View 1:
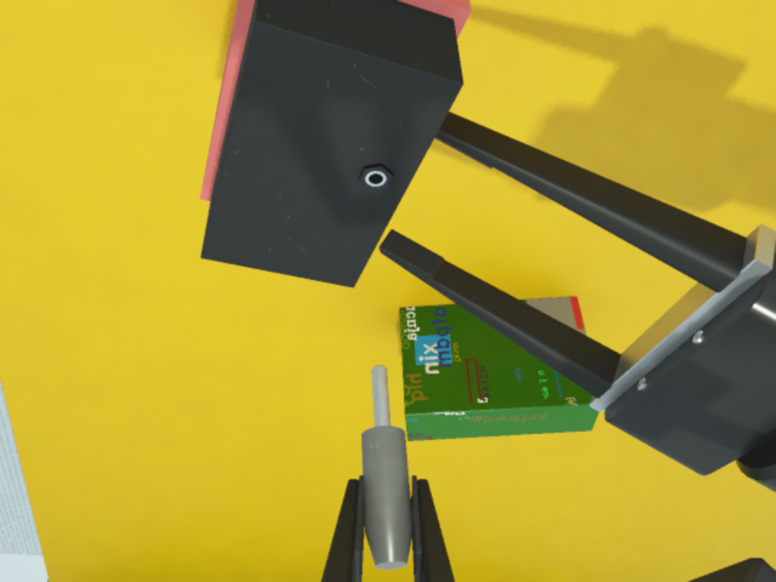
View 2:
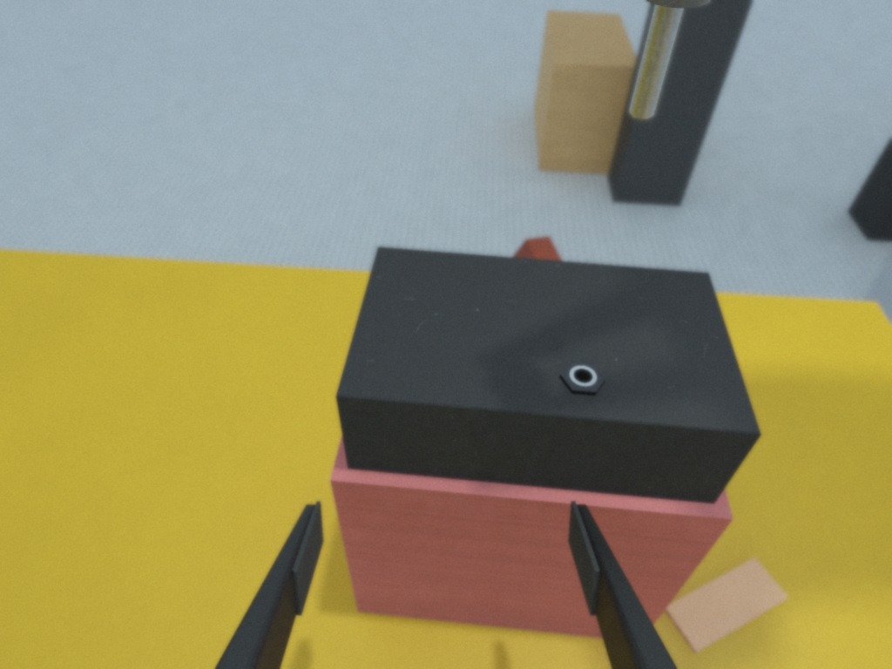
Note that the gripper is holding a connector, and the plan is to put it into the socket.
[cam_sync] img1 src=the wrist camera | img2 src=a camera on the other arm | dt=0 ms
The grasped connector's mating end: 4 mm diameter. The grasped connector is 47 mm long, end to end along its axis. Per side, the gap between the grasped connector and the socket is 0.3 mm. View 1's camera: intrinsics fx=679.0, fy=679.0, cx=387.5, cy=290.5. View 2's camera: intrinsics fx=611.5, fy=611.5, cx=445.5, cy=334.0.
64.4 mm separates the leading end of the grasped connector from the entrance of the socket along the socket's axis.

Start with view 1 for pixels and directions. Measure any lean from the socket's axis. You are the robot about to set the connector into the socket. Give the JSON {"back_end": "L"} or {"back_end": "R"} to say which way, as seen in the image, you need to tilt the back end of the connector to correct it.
{"back_end": "L"}
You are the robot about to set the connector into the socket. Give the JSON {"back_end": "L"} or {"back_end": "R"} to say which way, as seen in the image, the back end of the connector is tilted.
{"back_end": "R"}
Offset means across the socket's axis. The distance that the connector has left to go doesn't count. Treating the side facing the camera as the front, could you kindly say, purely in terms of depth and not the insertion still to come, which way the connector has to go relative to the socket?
Toward the front
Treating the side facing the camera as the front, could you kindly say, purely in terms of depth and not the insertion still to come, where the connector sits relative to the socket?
Behind it
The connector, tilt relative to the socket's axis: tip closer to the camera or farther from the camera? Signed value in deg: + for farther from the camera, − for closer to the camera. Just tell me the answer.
-1
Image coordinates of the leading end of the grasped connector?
(379, 367)
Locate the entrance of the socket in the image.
(375, 178)
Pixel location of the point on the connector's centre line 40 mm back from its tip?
(389, 529)
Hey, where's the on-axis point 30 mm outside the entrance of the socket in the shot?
(377, 254)
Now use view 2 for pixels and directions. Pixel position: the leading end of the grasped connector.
(640, 115)
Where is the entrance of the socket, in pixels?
(583, 375)
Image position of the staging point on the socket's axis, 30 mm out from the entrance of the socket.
(610, 278)
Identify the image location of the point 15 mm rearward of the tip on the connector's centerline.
(666, 16)
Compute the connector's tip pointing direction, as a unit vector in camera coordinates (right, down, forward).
[-0.01, 0.67, 0.74]
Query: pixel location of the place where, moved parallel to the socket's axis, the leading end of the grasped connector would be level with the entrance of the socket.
(571, 376)
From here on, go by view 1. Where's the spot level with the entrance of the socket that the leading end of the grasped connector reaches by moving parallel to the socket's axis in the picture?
(374, 185)
